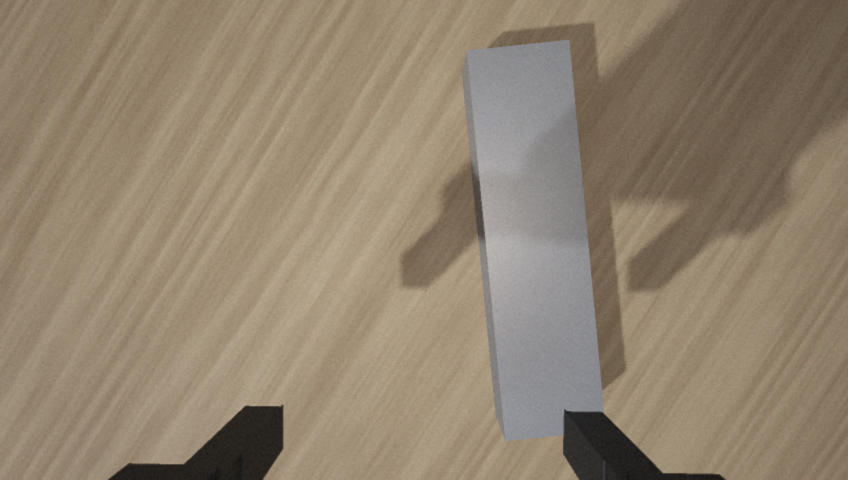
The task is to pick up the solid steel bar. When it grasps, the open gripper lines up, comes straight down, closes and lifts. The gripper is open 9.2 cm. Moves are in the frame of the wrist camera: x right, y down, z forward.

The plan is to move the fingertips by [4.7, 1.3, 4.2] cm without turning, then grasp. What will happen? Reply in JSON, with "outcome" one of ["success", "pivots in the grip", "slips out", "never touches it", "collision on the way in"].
{"outcome": "pivots in the grip"}

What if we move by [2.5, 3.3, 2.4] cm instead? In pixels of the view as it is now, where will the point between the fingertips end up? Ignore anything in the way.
[486, 478]

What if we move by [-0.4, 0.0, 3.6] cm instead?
[415, 383]

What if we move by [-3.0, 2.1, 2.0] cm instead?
[344, 455]

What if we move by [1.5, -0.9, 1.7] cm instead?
[462, 379]

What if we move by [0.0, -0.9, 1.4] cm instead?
[423, 385]

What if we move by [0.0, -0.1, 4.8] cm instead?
[423, 370]

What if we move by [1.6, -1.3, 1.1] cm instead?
[467, 375]
